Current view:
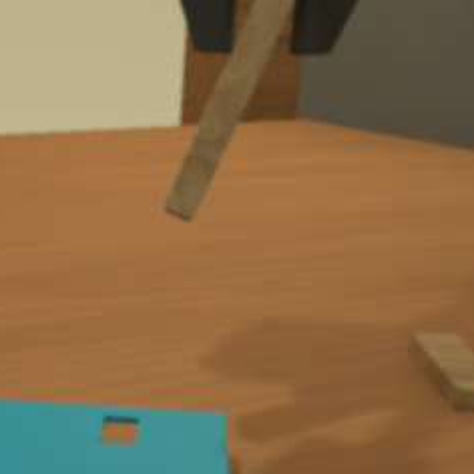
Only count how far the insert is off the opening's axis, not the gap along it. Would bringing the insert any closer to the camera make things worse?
No

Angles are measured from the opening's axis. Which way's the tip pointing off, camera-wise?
Toward the camera.

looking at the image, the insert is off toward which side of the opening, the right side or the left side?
the right side

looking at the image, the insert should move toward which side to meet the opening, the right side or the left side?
the left side

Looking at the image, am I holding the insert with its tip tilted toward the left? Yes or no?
Yes

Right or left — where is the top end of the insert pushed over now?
It is pushed over to the right.

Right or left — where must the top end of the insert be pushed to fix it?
It must be pushed to the left.
